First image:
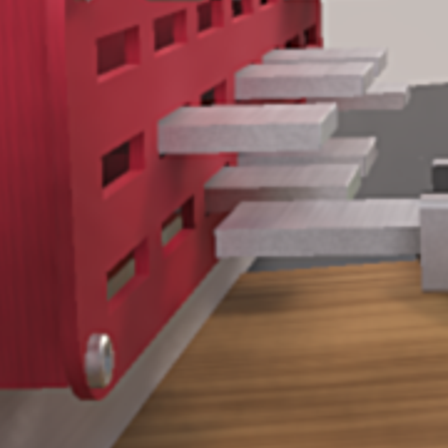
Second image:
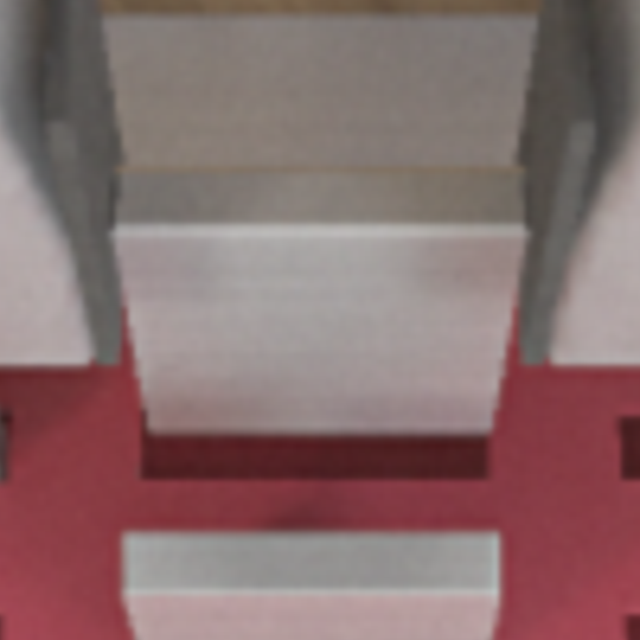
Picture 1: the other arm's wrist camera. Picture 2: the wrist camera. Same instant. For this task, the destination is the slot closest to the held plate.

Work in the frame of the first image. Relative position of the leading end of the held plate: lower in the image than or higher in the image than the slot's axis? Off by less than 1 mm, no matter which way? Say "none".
none
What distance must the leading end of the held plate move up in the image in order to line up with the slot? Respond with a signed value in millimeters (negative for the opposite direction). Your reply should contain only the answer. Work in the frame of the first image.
0
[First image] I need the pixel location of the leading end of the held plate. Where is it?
(228, 228)
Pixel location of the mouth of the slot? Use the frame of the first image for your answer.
(179, 225)
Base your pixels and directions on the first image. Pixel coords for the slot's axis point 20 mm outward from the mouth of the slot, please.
(323, 223)
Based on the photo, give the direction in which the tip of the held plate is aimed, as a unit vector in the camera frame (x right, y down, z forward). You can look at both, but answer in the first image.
[-1.00, 0.03, 0.08]
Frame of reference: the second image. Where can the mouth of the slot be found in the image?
(314, 443)
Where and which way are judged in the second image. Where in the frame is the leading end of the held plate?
(319, 405)
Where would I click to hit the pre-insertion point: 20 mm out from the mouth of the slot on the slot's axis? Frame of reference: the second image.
(312, 344)
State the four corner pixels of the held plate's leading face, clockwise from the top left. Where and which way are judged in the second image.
(150, 377), (489, 377), (490, 433), (149, 433)
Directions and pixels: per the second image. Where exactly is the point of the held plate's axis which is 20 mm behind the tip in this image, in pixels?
(319, 298)
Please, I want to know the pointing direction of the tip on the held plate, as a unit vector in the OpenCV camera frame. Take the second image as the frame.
[0.00, 0.31, 0.95]
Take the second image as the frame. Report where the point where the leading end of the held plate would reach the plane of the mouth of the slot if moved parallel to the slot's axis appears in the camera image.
(320, 437)
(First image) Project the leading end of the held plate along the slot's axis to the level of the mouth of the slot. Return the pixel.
(178, 229)
